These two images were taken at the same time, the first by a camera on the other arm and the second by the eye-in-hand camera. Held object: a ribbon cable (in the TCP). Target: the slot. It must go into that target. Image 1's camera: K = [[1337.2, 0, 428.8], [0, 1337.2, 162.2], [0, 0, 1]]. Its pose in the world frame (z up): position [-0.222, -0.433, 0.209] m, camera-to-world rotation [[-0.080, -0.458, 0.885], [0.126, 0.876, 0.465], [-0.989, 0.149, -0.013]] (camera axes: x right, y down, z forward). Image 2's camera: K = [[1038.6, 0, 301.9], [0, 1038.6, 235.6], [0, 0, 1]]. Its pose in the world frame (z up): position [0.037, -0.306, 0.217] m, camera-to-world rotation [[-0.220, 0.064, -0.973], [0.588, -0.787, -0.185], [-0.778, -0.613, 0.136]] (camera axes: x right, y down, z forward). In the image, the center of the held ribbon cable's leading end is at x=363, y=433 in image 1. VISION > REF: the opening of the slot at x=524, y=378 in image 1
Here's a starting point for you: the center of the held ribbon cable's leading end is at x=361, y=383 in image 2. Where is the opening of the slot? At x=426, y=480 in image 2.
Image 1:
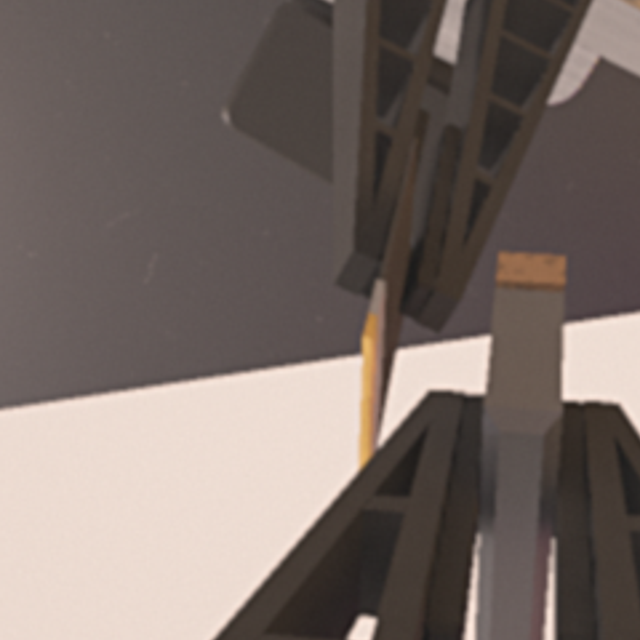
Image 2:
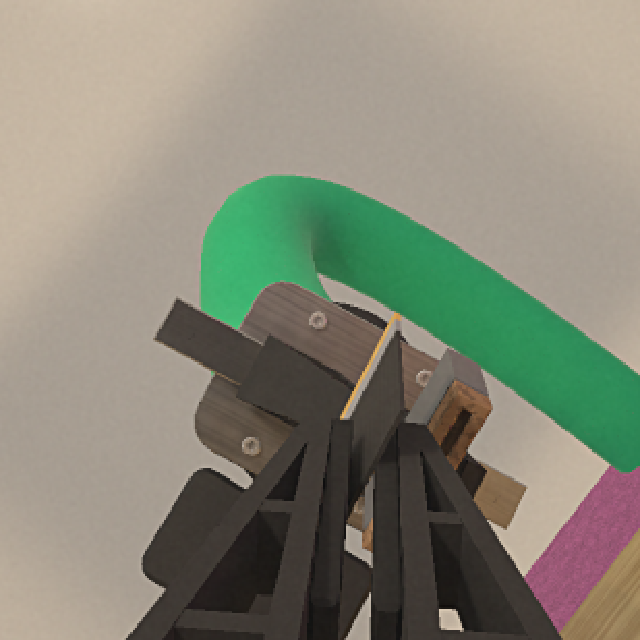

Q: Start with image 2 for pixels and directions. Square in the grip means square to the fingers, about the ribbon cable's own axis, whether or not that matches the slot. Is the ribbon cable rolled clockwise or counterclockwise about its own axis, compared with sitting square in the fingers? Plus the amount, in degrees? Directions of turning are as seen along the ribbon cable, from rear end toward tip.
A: 24° clockwise
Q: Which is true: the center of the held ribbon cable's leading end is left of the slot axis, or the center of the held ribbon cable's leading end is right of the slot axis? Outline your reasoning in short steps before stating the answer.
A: Tip at x=361, y=383, slot at x=426, y=480
Gap along the axis ≈ 0.1 mm
Pushed straight in, it lands at x=361, y=382
Its miss has a component of 62.7 px left
Scale that way ≈ 6.68 px/mm
Offset = 62.7 / 6.68 = 9.4 mm
Answer: Left
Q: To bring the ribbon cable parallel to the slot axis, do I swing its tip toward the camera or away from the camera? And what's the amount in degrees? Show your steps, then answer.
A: If it were straight, the ribbon cable would be seen about 18° from end-on
It's seen about 18° from end-on
Its rear end leans 18 - 18 = 0°
Answer: 0°
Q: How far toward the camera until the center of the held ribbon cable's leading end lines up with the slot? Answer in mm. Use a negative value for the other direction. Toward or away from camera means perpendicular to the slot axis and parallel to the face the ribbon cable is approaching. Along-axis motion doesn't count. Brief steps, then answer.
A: Image 2: tip at x=361, y=383, slot at x=426, y=480
Image 1: tip at x=363, y=433, slot at x=524, y=378
Let g be the gap along the axis, d the offset away from image 2's camera, and s the offset to the right in image 2
s ≈ -9.4 mm
In image 2 it looks -14.8 mm out along the axis: 0.39 g + 0.92 d + 0.07 s = -14.8
In image 1 it looks -6.7 mm out along the axis: 0.61 g + 0.68 d - 0.4 s = -6.7
Solving: g = 0.0 mm, d = -15.4 mm
Answer: -15.4
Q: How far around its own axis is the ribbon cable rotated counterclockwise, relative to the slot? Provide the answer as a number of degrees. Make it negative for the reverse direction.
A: 2
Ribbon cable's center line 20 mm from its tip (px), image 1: x=388, y=319
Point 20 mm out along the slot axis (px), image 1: x=531, y=266
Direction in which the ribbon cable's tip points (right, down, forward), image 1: [-0.10, 0.48, -0.87]
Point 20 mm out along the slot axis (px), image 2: x=432, y=541
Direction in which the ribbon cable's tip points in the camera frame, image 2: [0.08, -0.17, 0.98]
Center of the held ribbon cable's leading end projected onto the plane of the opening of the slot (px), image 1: x=363, y=434
